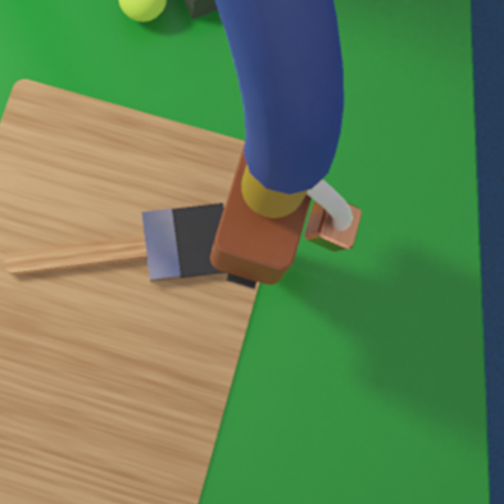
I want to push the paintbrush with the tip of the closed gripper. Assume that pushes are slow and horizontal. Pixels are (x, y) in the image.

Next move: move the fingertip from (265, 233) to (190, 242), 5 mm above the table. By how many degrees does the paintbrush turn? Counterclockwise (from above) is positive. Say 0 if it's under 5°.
0
